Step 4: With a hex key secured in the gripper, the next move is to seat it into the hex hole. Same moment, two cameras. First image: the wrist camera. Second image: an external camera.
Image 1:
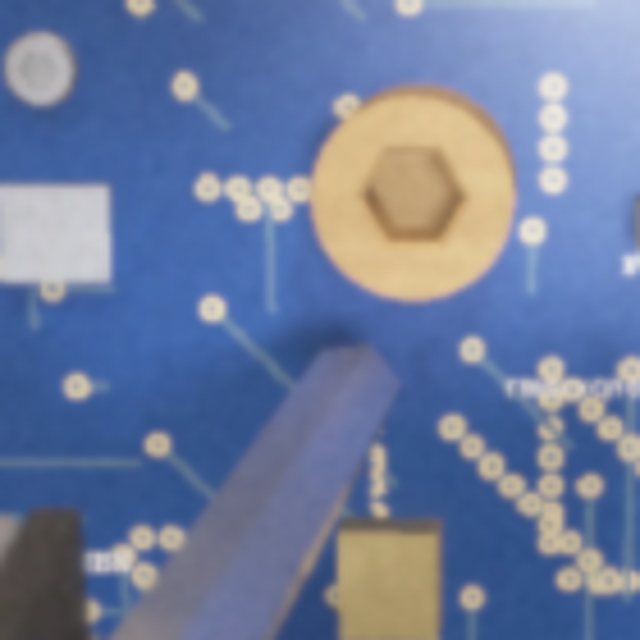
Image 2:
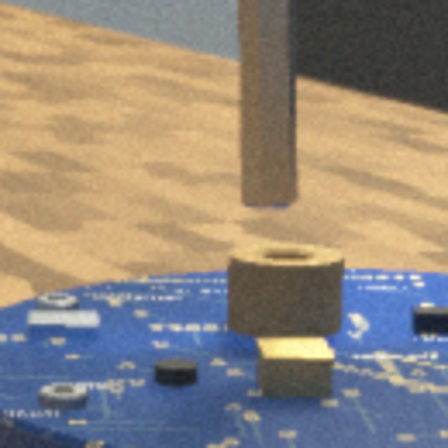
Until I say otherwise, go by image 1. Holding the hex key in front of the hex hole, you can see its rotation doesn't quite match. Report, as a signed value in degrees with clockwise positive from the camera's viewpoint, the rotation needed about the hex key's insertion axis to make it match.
+8 degrees
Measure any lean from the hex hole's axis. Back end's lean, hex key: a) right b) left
b
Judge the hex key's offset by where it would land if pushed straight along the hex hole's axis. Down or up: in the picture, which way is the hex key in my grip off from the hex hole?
down
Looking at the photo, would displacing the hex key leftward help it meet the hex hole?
No
